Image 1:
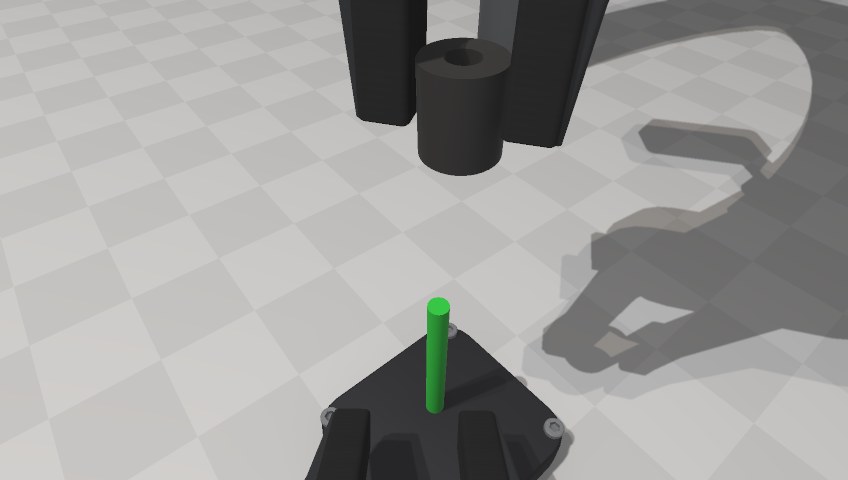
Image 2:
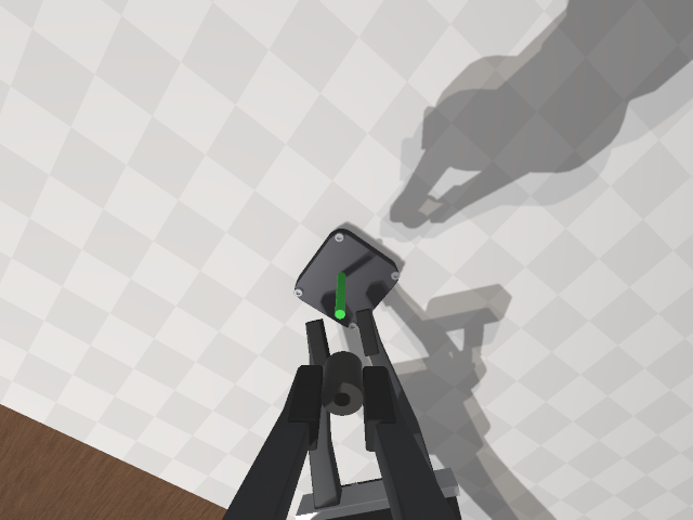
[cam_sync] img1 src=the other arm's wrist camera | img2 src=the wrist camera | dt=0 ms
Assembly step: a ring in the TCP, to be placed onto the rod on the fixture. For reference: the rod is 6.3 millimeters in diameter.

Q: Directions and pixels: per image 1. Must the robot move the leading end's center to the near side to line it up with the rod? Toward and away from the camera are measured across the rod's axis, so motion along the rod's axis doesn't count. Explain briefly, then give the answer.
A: Image 1: leading end at (459, 151), rod at (438, 306)
Image 2: leading end at (343, 366), rod at (340, 314)
Let g be the gap along the axis, d the offset away from image 1's camera, and s the offset to the right in image 1
s ≈ 3.1 mm
In image 1 it looks 31.9 mm out along the axis: 0.62 g + 0.78 d - 0.01 s = 31.9
In image 2 it looks 23.6 mm out along the axis: 0.52 g - 0.84 d - 0.18 s = 23.6
Solving: g = 49.3 mm, d = 1.8 mm
Final answer: yes

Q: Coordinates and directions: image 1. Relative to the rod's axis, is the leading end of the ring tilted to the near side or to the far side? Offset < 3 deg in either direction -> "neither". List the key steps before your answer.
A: If it were straight, the ring would be seen about 56° from end-on
It's seen about 56° from end-on
Its rear end leans 56 - 56 = 0°
Final answer: neither

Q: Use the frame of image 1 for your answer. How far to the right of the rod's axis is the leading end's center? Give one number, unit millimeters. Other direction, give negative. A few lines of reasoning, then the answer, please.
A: Leading end at (459, 151), rod at (438, 306)
Gap along the axis ≈ 49.4 mm
Pushed straight on, it lands at (450, 301)
Its miss has a component of 11.3 px right
Scale that way ≈ 3.63 px/mm
Offset = 11.3 / 3.63 = 3.1 mm
Final answer: 3.1
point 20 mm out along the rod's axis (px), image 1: (440, 255)
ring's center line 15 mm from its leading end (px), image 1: (462, 84)
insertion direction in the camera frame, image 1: [0.00, 0.72, 0.70]
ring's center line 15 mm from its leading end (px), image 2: (342, 390)
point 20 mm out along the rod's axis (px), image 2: (339, 333)
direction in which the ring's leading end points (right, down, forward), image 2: [0.02, -0.35, 0.94]
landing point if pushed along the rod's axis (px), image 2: (344, 311)
